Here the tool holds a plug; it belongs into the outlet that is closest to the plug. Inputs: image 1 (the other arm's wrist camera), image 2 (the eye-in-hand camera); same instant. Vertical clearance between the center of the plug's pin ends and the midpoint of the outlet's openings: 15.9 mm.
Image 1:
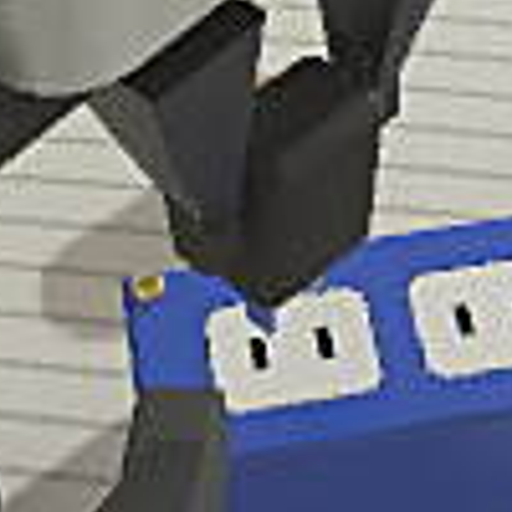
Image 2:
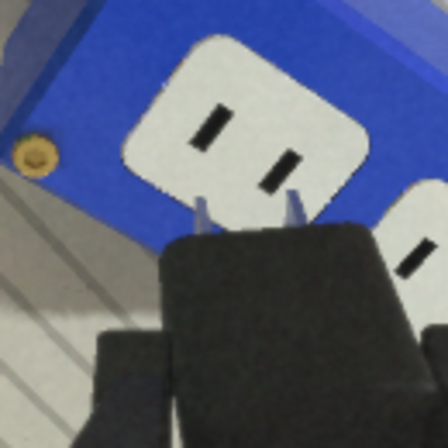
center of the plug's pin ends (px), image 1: (285, 306)
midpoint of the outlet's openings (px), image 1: (291, 348)
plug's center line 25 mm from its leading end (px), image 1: (289, 216)
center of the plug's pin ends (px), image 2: (244, 211)
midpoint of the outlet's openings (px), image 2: (246, 150)
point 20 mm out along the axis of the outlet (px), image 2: (258, 218)
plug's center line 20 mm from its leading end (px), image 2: (269, 296)
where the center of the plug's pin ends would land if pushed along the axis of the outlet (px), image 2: (236, 158)
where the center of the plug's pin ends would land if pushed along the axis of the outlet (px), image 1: (290, 356)

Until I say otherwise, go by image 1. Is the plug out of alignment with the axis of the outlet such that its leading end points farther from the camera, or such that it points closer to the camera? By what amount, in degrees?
0°

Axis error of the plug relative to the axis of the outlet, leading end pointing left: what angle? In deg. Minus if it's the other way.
5

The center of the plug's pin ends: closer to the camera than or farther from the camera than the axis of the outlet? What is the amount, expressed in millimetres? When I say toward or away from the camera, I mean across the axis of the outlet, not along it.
1.8 mm closer

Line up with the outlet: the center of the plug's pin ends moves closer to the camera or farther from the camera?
farther

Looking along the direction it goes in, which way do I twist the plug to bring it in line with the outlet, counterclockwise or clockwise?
Twist it 37° clockwise.

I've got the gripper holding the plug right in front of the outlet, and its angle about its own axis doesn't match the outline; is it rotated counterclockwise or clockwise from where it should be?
It's rotated 37° counterclockwise from where it should be.
